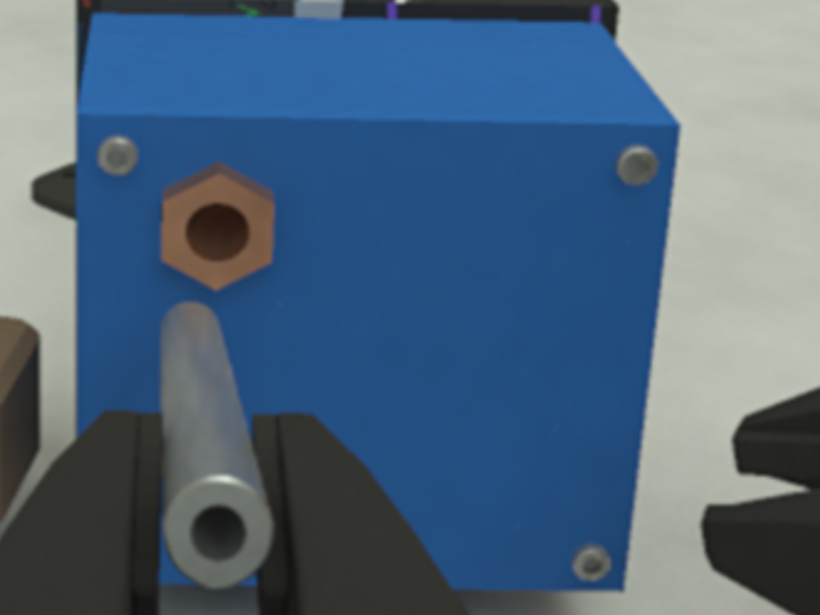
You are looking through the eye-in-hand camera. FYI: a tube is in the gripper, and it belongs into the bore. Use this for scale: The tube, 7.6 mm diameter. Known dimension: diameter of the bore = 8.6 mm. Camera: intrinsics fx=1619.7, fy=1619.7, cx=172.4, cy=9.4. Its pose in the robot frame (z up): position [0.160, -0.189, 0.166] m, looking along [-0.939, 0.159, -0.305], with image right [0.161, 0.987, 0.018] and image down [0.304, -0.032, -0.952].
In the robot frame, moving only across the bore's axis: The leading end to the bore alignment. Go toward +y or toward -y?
+y
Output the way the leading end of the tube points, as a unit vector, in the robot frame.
[-0.92, 0.15, -0.35]
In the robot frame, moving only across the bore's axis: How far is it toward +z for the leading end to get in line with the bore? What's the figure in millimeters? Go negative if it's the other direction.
7.6
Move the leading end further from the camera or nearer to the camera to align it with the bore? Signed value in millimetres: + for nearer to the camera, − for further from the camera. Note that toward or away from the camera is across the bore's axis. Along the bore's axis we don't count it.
7.4
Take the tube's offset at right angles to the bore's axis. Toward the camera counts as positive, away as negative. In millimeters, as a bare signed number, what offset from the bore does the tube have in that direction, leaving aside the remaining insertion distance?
-7.4
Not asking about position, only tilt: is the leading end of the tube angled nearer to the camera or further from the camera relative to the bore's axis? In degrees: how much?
Further, 20 deg
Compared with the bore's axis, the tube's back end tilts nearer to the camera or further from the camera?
Nearer
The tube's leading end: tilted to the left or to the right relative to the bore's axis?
Left
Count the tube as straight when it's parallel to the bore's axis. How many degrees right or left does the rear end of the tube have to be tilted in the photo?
2° left.
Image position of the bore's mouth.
(217, 232)
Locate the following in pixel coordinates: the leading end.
(190, 332)
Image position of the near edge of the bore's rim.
(216, 202)
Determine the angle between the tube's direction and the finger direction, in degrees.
30 deg
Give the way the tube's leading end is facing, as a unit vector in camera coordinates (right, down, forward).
[-0.01, 0.05, 1.00]
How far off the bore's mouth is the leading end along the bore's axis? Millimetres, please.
13.0 mm
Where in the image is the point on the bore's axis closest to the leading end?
(220, 278)
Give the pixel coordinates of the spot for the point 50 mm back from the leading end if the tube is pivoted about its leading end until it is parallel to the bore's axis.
(193, 590)
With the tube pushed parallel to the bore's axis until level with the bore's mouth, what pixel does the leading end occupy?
(189, 284)
